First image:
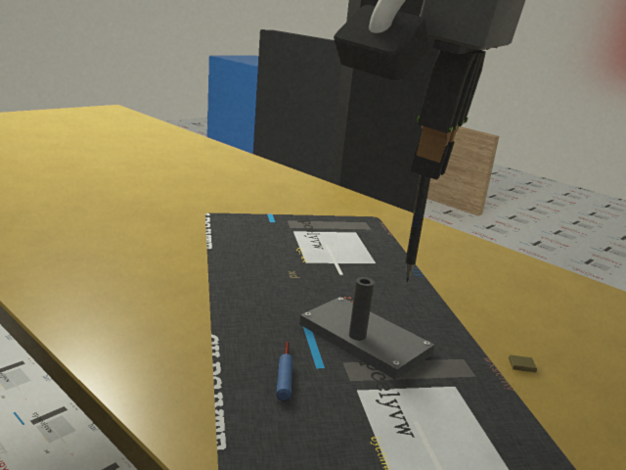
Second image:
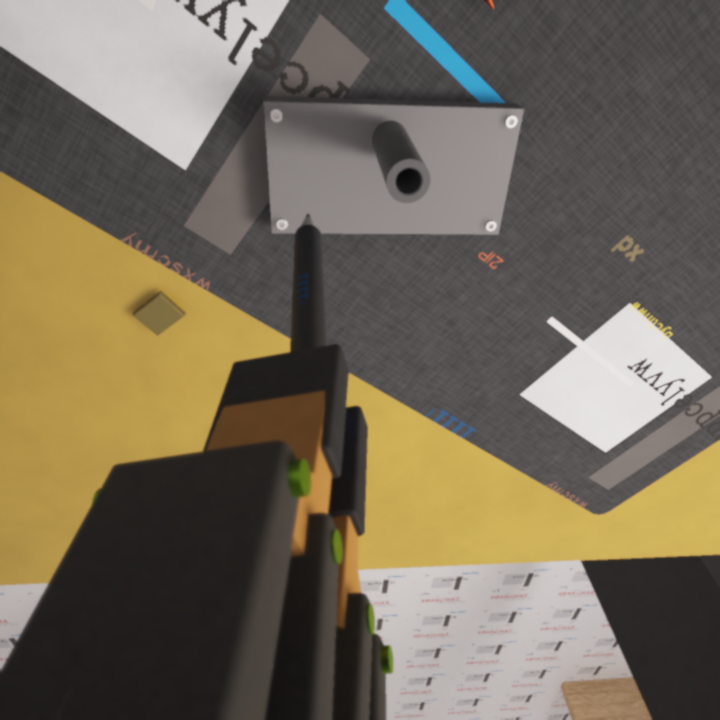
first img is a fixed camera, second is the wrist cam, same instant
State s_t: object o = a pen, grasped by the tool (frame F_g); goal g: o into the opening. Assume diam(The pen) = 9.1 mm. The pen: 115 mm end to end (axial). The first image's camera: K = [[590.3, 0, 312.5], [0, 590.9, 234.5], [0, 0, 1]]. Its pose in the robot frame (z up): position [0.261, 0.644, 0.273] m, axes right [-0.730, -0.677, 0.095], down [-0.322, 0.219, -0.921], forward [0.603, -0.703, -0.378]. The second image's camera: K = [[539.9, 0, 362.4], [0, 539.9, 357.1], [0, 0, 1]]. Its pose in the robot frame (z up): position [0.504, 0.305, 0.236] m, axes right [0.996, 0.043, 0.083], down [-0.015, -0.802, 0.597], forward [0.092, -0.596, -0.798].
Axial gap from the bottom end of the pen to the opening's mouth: 12 mm
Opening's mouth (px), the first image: (365, 281)
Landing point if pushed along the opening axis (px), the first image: (404, 294)
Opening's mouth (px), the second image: (408, 181)
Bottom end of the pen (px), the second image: (308, 214)
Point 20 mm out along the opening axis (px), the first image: (368, 261)
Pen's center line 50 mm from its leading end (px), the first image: (415, 230)
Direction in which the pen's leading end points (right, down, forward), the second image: [-0.08, -0.60, 0.80]
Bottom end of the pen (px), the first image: (406, 282)
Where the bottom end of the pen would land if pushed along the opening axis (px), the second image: (308, 202)
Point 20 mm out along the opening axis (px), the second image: (417, 200)
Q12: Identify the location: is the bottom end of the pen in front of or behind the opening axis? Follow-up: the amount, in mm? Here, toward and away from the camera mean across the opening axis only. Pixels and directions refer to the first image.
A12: In front, 13 mm
